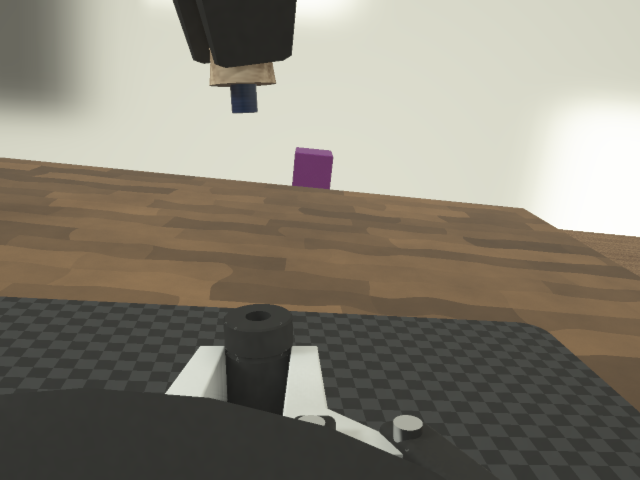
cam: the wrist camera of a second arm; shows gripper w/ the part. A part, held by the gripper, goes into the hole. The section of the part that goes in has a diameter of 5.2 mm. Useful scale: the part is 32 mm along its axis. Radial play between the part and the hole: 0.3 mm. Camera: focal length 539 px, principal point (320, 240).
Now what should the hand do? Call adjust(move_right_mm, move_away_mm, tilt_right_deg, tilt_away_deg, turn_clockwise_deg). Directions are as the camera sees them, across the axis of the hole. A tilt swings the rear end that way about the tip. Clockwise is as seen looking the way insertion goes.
adjust(1.2, 1.6, 2, -2, 0)

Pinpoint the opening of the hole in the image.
(258, 315)

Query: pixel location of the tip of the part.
(245, 113)

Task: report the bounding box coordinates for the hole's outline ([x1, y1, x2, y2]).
[245, 311, 270, 321]

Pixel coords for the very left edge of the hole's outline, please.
(245, 316)

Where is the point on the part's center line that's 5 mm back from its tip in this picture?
(243, 87)

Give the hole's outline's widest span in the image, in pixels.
26

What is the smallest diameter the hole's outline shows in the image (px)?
10

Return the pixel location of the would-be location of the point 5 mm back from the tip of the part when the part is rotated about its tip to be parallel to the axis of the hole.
(244, 87)

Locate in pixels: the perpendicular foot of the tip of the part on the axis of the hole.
(250, 112)

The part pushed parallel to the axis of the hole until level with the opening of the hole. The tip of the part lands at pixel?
(252, 319)
